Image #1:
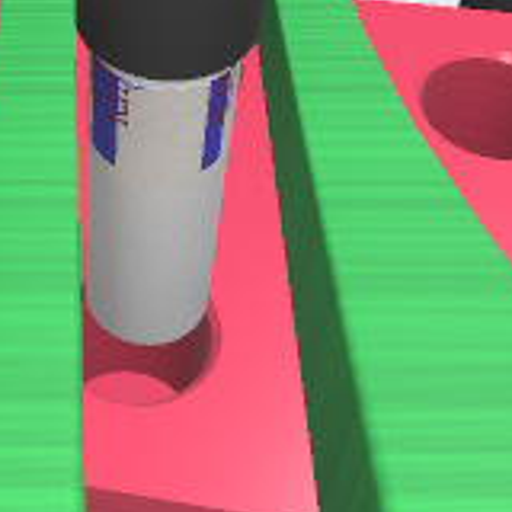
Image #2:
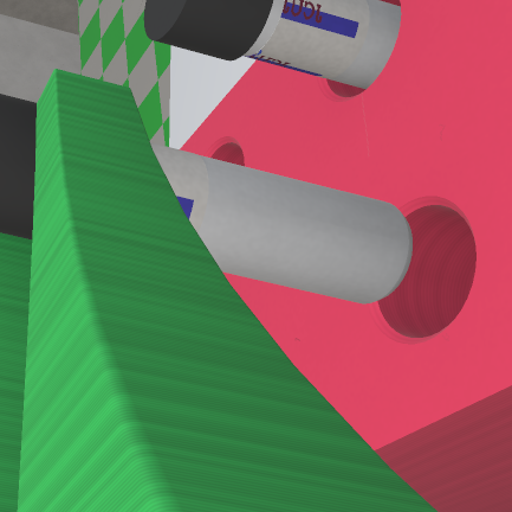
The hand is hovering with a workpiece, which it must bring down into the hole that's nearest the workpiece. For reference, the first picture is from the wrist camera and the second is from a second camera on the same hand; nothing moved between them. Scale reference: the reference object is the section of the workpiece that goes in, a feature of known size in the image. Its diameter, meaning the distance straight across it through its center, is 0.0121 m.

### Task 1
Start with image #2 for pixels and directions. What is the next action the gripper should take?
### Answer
It's lined up and straight, so slide it straight in.

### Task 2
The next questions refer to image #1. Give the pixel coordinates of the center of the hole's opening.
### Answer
(134, 327)

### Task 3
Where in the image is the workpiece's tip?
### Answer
(145, 296)

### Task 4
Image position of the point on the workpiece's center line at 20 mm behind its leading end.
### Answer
(154, 172)

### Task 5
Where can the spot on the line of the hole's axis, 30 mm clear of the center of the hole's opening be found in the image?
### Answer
(147, 141)

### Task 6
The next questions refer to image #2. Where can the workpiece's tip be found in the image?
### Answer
(378, 254)

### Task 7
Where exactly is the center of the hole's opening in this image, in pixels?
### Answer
(416, 269)

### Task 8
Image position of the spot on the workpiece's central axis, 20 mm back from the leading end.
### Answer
(221, 216)

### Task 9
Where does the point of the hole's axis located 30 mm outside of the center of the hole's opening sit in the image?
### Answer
(182, 213)

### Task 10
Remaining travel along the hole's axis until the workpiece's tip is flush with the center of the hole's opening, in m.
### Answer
0.0057 m

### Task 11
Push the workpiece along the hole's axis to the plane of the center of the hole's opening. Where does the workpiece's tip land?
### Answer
(420, 264)

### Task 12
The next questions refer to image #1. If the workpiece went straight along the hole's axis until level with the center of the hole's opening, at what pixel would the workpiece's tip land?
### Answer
(143, 327)
